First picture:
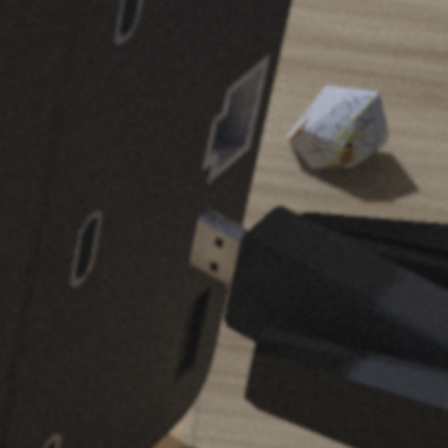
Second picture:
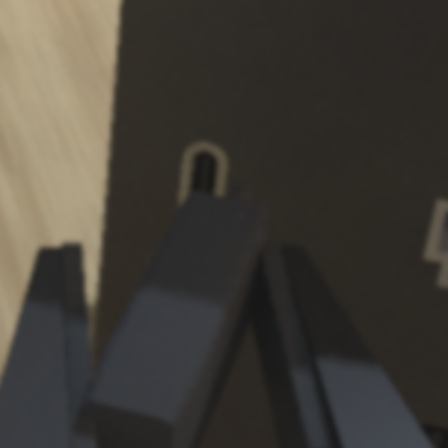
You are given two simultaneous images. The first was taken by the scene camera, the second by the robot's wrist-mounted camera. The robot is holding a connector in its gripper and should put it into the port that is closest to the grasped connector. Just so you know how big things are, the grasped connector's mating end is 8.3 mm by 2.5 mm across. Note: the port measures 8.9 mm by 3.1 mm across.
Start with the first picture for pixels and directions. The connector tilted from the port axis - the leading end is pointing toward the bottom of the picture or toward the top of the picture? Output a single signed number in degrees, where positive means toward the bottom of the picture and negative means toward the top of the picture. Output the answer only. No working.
0
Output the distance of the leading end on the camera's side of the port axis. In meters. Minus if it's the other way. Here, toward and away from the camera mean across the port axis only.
-0.0018
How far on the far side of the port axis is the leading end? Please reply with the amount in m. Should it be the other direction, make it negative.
0.0018
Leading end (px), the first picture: [197, 236]
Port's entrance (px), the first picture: [85, 248]
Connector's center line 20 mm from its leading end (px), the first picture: [349, 316]
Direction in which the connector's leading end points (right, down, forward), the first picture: [-0.76, -0.43, 0.49]
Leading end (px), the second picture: [239, 214]
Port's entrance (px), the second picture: [202, 183]
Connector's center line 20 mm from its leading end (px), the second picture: [186, 330]
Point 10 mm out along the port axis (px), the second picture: [178, 231]
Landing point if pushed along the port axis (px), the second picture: [261, 163]
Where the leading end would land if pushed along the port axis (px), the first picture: [121, 195]
